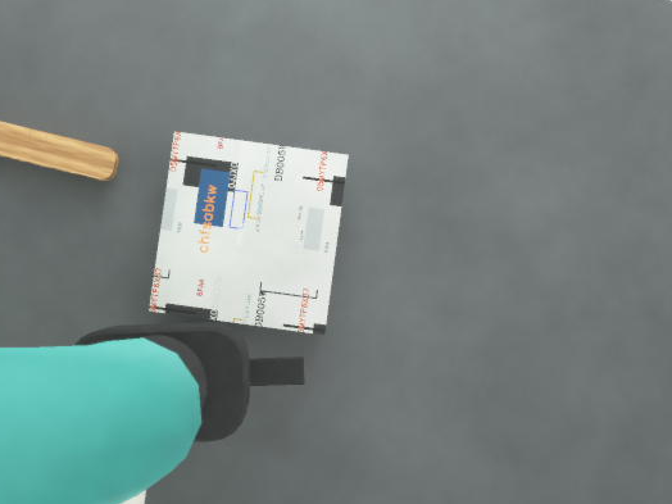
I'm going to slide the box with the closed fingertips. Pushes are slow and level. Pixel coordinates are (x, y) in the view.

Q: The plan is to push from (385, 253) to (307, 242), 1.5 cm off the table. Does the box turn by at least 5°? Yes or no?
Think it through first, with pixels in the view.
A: In the view, it goes mostly left.
The center of mass is at (250, 234).
The push's line passes through the center of mass.
Pushing left, through the center of mass, slides it with almost no turn.
Answer: No
